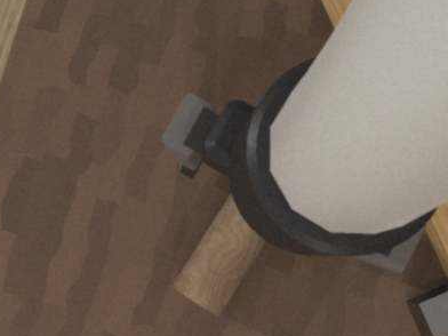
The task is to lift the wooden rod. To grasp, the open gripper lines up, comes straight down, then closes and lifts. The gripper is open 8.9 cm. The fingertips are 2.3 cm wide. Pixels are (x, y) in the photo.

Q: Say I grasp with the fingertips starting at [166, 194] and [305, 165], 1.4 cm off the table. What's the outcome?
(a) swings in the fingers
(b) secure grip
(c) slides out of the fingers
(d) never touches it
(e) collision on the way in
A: c
